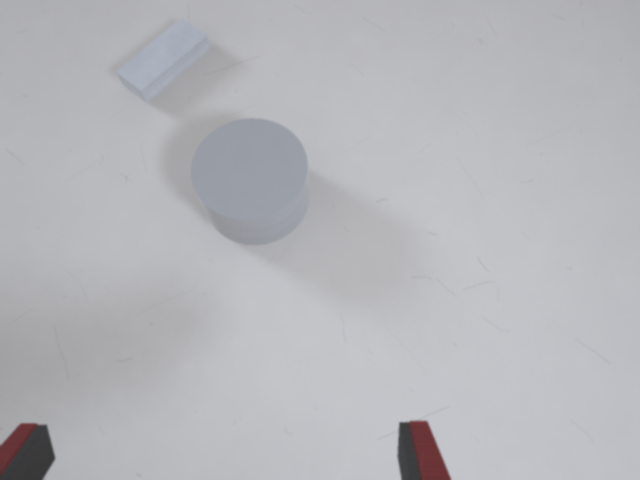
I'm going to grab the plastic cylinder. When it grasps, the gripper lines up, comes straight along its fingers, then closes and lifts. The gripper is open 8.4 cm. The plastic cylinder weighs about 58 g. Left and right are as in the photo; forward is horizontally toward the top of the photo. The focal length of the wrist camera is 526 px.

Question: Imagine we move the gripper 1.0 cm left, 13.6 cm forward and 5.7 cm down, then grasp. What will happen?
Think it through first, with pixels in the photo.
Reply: Open fingertips: (151, 118) and (340, 116)
Their height above the table: 4.2 cm
Way in: clear.
Between the pads: nothing. They close 1.3 cm to the side of it.
Answer: The fingers miss it, and close on air.
